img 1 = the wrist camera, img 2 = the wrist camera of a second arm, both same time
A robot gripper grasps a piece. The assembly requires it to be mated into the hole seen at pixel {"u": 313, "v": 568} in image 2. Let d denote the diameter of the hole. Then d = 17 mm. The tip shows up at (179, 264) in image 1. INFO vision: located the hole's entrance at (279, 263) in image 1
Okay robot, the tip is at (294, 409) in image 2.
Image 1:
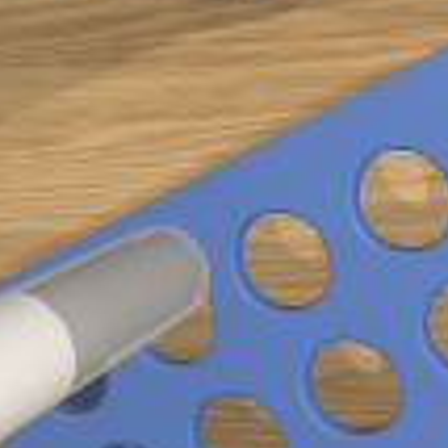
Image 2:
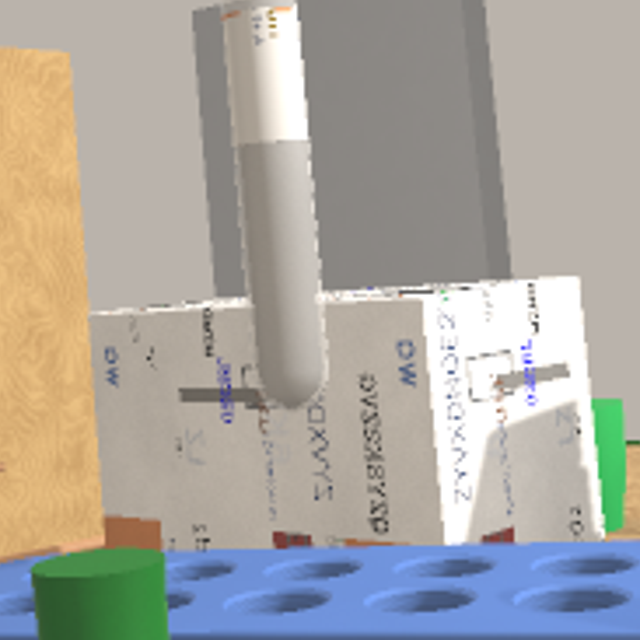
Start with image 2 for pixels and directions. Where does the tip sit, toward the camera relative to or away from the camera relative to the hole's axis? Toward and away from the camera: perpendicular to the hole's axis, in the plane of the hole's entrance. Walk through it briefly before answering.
Image 2: tip at (294, 409), hole at (313, 568)
Image 1: tip at (179, 264), hole at (279, 263)
Let g be the gap along the axis, d the offset away from image 2's camera, and s the offset to the right in image 2
s ≈ -1.1 mm
In image 2 it looks 29.0 mm out along the axis: 0.98 g + 0.2 d = 29.0
In image 1 it looks -8.1 mm across the axis (down is positive): -0.99 d - 0.16 s = -8.1
Solving: g = 27.9 mm, d = 8.4 mm
Final answer: Away
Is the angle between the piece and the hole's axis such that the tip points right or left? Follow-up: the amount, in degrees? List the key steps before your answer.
Tip at (294, 409)
50 mm back along its center line: (271, 147)
If it were straight, that would be at (271, 147)
The difference has a component of 0.0 px left
At about 5.21 px/mm, that's 0.0 / 5.21 = 0.0 mm
Its tail end leans asin(0.0 / 50) = 0° that way
Final answer: 0°
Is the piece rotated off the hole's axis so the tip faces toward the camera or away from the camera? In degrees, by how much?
0°
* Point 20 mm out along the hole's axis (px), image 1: (239, 290)
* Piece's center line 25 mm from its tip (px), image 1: (109, 303)
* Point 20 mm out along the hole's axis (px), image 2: (304, 457)
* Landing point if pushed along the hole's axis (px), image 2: (307, 559)
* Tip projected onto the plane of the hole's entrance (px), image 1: (241, 229)
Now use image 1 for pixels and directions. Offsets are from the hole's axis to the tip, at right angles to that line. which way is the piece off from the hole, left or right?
left
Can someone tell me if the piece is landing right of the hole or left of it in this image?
It's landing left of it.
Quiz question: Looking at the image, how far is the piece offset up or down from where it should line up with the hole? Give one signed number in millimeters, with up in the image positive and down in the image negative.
+5.4 mm
